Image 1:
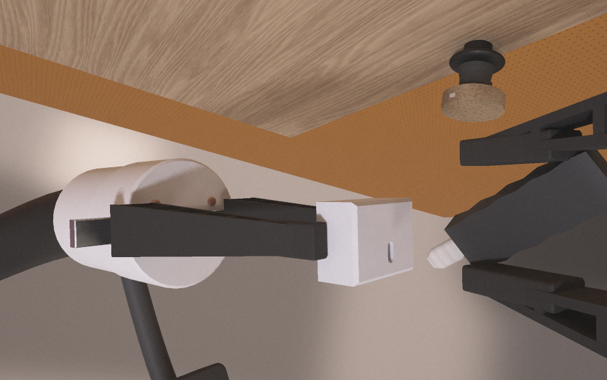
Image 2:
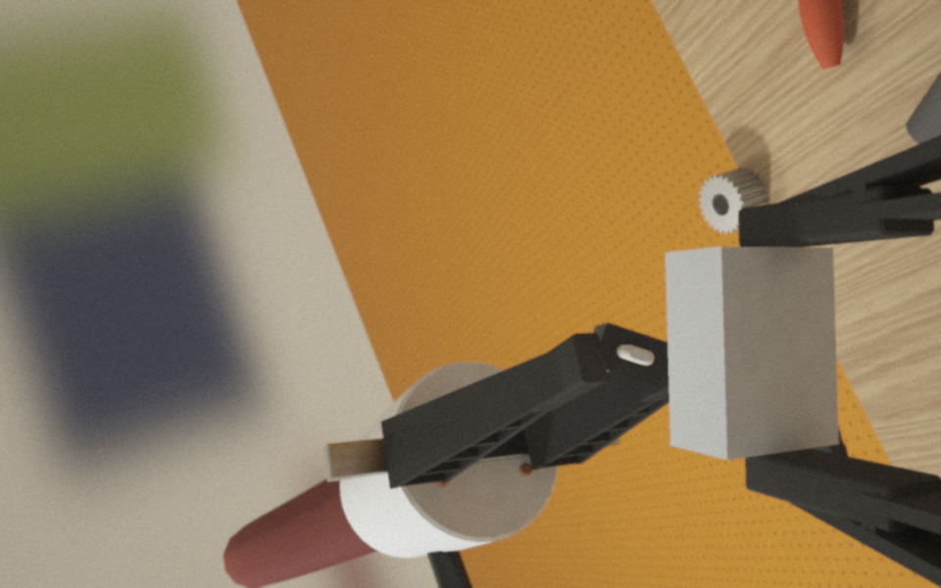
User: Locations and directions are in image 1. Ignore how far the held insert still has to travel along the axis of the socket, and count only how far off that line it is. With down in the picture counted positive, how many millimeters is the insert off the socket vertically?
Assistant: 2 mm

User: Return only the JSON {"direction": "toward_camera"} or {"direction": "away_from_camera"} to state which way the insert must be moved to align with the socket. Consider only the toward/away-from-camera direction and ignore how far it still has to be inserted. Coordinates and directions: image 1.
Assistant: {"direction": "away_from_camera"}

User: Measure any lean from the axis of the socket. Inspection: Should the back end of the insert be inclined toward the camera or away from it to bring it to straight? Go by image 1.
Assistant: The back end should be inclined 9° away from the camera.

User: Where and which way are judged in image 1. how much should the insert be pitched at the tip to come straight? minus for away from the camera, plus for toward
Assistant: +9°

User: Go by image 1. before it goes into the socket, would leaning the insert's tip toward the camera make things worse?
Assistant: no

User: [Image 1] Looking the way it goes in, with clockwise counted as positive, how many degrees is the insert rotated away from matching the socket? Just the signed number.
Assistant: -21

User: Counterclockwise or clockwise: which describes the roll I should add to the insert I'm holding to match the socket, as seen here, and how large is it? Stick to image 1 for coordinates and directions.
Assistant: Clockwise, 21°.

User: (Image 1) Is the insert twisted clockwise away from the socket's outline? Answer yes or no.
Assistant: No

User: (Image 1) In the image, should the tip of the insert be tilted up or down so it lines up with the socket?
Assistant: up

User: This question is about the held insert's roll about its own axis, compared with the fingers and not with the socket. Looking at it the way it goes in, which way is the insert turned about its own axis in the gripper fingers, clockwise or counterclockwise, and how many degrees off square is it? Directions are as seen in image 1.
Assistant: 22° counterclockwise

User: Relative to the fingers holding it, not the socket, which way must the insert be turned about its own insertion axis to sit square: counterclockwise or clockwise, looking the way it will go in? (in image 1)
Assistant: Clockwise

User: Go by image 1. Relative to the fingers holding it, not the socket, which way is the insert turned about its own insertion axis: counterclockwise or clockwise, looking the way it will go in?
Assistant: Counterclockwise
